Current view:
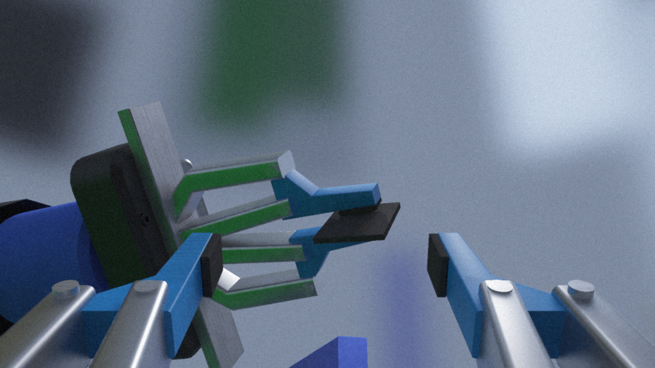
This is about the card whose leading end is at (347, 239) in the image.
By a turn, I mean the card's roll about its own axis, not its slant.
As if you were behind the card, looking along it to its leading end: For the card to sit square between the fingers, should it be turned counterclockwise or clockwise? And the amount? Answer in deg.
clockwise, 5°
